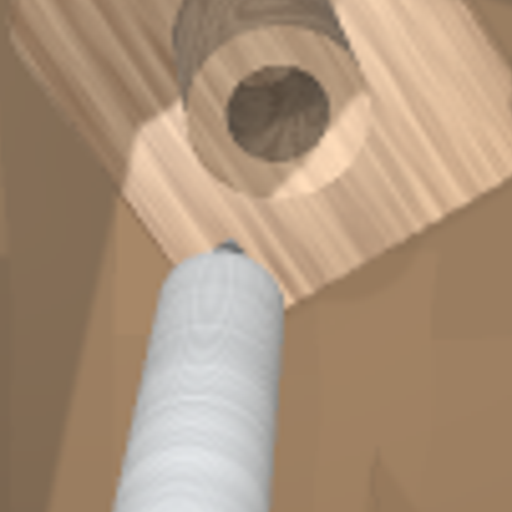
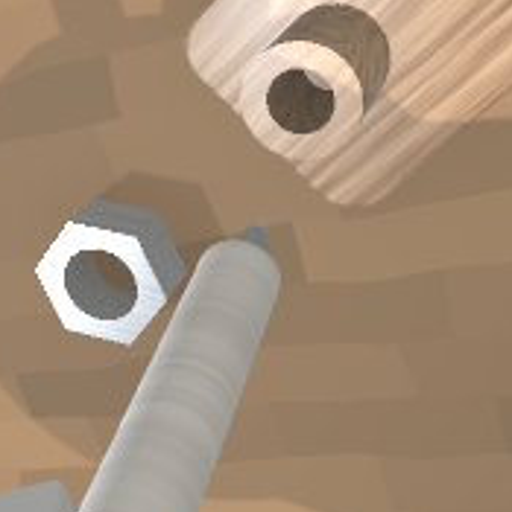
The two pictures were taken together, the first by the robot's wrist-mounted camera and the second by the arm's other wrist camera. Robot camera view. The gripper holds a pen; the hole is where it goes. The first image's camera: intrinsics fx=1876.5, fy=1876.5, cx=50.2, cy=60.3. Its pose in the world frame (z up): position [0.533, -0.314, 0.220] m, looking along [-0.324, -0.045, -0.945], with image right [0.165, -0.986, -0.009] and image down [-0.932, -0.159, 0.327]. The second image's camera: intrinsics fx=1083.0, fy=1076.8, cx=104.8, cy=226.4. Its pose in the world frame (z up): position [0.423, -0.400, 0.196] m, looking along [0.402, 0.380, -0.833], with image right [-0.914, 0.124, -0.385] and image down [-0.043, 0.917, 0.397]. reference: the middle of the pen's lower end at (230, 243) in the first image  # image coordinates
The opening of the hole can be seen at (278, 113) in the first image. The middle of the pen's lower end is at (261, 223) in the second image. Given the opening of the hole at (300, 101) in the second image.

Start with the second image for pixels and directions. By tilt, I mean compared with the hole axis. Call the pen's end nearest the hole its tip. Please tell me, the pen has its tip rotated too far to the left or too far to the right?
Too far to the left.
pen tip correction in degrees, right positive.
3
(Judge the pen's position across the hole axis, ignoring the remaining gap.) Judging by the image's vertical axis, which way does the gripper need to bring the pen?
Up
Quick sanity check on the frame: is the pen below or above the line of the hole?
Below
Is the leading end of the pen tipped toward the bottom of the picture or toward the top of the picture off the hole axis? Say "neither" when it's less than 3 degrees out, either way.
up
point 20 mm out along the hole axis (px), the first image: (299, 185)
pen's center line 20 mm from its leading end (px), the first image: (215, 346)
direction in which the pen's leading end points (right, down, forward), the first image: [0.15, -0.33, 0.93]
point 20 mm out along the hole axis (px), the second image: (268, 142)
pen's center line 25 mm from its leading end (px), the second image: (216, 330)
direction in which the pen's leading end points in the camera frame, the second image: [0.33, -0.52, 0.79]
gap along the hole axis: 32.4 mm
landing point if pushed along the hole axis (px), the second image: (313, 145)
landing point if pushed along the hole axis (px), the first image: (206, 118)
